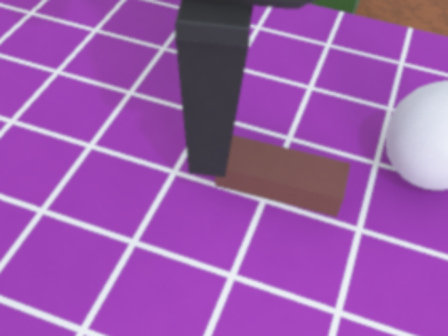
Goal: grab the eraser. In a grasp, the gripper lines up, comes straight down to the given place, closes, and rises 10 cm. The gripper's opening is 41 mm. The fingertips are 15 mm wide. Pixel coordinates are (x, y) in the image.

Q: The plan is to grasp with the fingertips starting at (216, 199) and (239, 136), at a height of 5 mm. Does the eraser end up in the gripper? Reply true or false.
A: true
